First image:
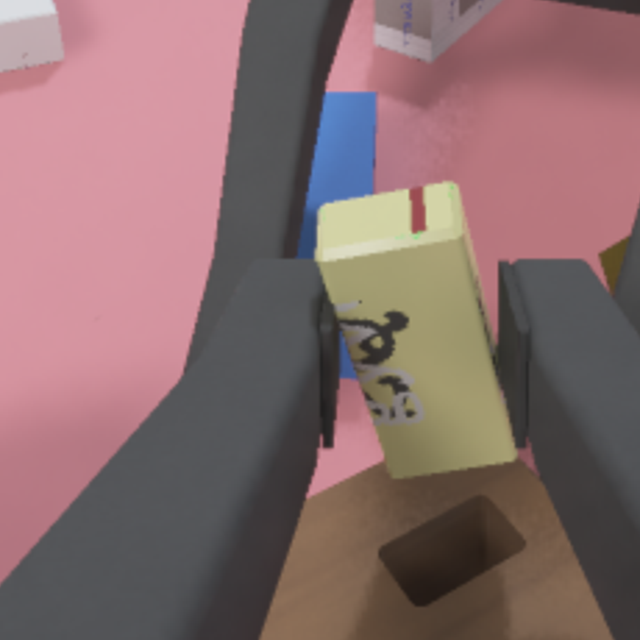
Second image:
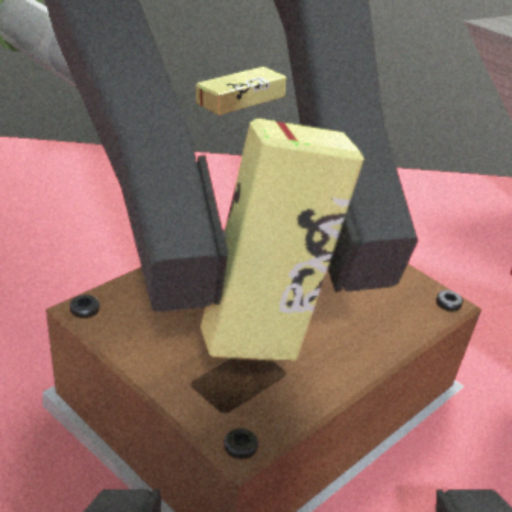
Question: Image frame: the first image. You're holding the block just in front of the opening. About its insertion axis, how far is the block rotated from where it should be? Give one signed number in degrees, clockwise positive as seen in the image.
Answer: +31°
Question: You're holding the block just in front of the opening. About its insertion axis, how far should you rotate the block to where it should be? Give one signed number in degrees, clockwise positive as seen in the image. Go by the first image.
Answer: -31°
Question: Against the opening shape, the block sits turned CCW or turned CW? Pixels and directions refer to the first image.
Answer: CW
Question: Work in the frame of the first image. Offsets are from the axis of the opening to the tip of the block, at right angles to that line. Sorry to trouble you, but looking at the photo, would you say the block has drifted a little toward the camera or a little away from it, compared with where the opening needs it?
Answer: away
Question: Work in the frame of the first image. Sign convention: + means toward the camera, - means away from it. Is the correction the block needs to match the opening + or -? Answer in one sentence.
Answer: The correction is +.
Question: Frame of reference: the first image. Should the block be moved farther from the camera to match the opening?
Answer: No
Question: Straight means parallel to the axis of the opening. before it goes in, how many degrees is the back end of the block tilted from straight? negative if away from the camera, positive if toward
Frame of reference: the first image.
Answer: +7°
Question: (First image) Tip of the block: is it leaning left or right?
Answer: Right.
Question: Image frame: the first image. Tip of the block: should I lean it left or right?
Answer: Left.
